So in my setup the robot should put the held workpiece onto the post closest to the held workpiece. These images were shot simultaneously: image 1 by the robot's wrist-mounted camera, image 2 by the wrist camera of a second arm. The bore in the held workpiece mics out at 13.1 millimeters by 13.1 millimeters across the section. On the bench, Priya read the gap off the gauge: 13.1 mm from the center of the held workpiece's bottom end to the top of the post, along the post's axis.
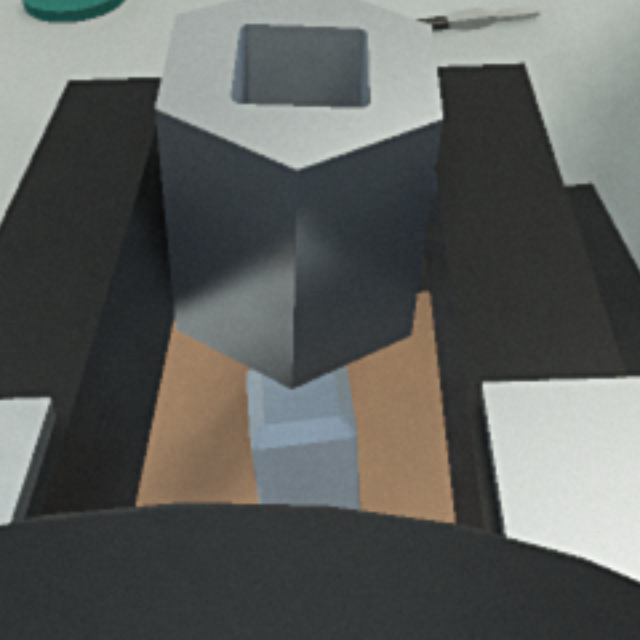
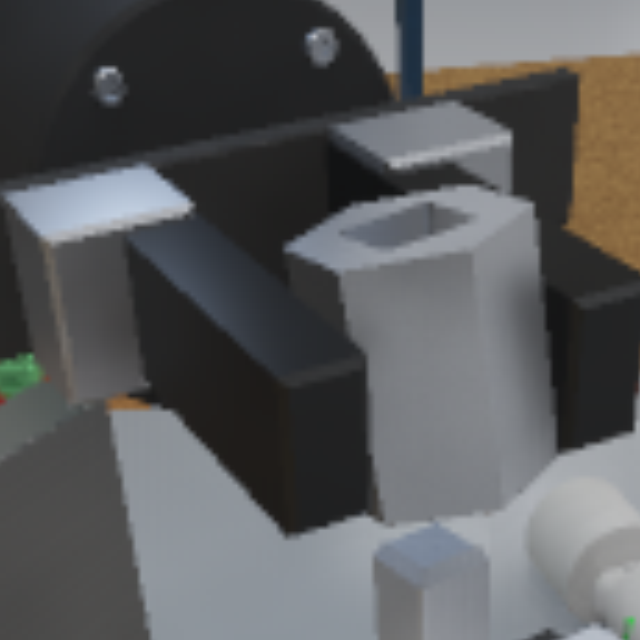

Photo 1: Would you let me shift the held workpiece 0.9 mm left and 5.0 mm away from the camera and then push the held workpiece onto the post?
No. That move goes the wrong way. Tilt the held workpiece's back end 4° left and 6° away from the camera, pivoting on its leading end. Twist it 7° counterclockwise, as seen from its back end. Shift the held workpiece 0.9 mm left and 5.0 mm towards the camera. Then guide it straight on.
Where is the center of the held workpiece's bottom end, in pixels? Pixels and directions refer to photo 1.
(296, 282)
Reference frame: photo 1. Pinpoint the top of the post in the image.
(299, 391)
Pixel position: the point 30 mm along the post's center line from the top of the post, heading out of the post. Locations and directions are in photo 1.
(281, 196)
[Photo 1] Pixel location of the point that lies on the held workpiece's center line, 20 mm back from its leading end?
(300, 156)
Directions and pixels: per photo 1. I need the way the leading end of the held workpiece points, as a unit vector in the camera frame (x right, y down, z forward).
[-0.06, 0.76, 0.65]
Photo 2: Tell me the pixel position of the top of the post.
(430, 544)
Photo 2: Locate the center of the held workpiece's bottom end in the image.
(445, 475)
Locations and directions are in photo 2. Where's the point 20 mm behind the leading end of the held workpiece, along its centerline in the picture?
(422, 326)
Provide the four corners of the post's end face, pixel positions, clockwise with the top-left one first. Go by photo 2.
(379, 542), (438, 518), (482, 547), (423, 572)
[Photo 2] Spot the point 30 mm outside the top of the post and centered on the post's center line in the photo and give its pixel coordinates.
(425, 337)
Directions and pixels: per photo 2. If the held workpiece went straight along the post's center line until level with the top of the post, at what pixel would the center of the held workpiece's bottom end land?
(446, 561)
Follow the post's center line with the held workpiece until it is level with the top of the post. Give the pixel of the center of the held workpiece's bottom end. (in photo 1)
(303, 359)
